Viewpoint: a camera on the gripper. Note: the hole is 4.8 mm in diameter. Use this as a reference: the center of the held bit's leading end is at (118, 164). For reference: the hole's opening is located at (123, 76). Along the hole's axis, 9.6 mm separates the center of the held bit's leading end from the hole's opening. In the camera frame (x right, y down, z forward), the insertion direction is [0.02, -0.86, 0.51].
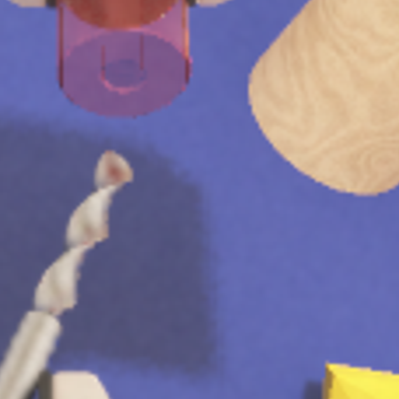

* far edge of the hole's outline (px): (124, 89)
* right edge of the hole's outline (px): (144, 75)
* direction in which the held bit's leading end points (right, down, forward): [0.32, -0.66, 0.68]
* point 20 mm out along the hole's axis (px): (127, 212)
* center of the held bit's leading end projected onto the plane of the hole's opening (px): (117, 102)
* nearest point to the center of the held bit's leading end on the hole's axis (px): (125, 139)
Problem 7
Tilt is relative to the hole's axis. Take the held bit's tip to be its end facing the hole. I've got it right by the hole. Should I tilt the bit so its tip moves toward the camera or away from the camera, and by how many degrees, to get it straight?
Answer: Tip toward the camera, 16.7°
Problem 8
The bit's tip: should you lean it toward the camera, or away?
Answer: toward
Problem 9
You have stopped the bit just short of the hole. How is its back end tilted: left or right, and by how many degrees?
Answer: Left, 16.3°
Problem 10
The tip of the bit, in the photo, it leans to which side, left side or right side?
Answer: right
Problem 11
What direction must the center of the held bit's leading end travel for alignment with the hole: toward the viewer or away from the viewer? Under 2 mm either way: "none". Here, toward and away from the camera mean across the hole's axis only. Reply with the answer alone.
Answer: toward
